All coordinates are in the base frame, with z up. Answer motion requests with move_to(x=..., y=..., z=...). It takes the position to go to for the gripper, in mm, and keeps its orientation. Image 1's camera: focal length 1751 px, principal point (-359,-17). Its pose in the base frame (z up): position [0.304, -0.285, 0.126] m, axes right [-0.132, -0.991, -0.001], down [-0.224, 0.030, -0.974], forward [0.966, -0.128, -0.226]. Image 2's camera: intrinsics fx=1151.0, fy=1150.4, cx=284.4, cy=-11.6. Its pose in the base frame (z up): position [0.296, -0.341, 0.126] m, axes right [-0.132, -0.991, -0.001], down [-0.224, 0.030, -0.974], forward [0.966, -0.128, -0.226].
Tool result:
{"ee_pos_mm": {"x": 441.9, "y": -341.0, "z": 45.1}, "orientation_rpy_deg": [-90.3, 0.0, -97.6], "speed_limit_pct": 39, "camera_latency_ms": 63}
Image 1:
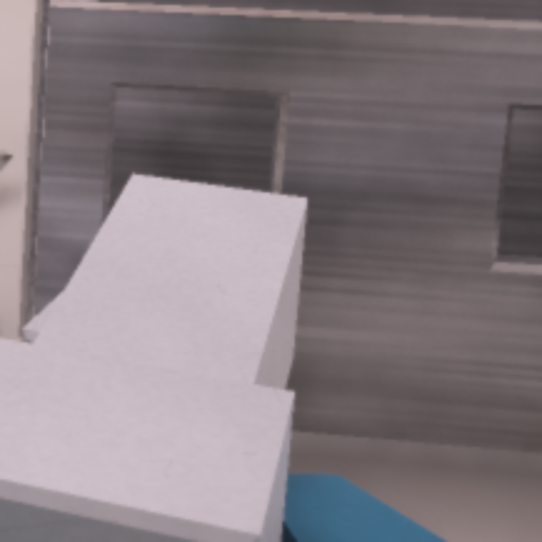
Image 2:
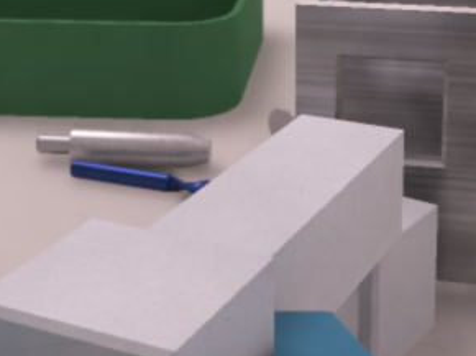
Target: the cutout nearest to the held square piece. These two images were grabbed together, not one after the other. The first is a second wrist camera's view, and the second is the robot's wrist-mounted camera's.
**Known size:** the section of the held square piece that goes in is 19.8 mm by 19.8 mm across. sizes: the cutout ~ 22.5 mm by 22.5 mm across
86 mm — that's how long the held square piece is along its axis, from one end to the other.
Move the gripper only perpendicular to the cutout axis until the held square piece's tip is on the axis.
move_to(x=441.2, y=-343.1, z=42.2)
